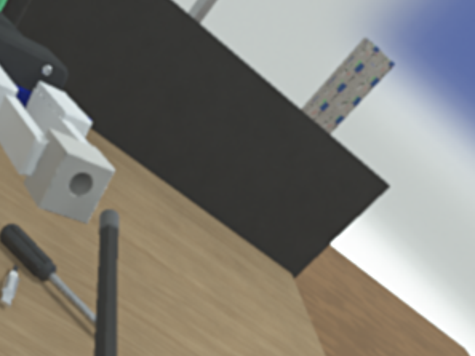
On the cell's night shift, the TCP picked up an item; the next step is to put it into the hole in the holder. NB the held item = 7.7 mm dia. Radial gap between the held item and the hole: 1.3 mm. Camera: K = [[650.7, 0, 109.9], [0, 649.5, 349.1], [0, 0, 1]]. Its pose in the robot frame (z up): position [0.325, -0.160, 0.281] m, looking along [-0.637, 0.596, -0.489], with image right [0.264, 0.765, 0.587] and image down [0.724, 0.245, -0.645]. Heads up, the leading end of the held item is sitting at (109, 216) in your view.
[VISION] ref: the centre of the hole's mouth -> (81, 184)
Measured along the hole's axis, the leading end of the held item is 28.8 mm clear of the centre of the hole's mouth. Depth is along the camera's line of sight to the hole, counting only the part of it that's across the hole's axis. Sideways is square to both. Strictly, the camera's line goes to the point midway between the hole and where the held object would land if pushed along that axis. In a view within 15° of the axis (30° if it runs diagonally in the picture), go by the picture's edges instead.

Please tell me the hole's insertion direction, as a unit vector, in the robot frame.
[-0.99, 0.00, -0.16]
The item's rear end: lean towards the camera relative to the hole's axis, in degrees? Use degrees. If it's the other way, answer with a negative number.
+12
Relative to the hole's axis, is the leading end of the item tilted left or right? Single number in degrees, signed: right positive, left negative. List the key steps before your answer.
Leading end at (109, 216)
50 mm back along its center line: (107, 293)
If it were straight, that would be at (163, 288)
The difference has a component of 47.7 px left
At about 3.1 px/mm, that's 47.7 / 3.1 = 15.4 mm
Its rear end leans asin(15.4 / 50) = 18° that way, so its leading end points right
Final answer: +18
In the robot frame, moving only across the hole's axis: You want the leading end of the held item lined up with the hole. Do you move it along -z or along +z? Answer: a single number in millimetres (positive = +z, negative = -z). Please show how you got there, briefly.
Move right ≈ -1.3 mm, along [-0.15, 0.39, 0.91]
Move farther from the camera ≈ -0.8 mm, along [0.06, 0.92, -0.38]
z: -1.3 × 0.91 + -0.8 × -0.38 = -0.9 mm
Final answer: -0.9
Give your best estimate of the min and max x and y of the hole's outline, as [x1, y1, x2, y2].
[69, 173, 92, 196]
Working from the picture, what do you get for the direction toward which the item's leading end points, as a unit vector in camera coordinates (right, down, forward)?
[0.01, -0.65, 0.76]
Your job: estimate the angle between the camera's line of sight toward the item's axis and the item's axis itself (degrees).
29
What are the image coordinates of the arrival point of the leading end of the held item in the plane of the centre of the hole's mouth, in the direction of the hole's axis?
(84, 184)
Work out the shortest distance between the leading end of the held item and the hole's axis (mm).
1.5
